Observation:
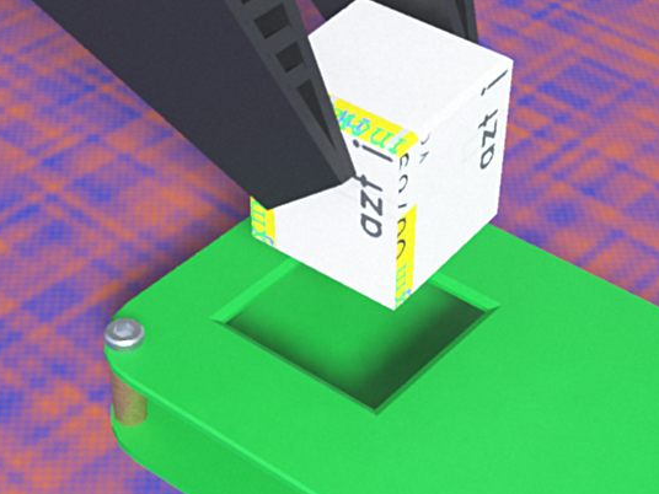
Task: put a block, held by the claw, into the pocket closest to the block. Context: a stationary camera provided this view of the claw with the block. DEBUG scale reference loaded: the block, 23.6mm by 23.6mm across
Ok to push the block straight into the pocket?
Not yet. Swing the block's tail end 3 deg to the right and 4 deg away from the viewer, pivoting on its lower end. Shift the block 0.17 cm to the left. Then push it straight in.
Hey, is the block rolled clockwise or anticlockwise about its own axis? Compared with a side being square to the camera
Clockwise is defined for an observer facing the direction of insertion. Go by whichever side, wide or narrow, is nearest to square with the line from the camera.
Clockwise
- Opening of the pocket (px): [356, 311]
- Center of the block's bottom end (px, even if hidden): [375, 228]
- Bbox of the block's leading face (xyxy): [260, 156, 488, 308]
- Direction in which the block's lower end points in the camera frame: [0.02, 0.64, 0.77]
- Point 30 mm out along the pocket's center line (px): [369, 134]
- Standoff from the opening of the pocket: 1.56 cm
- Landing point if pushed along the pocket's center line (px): [368, 315]
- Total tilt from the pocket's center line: 4 deg
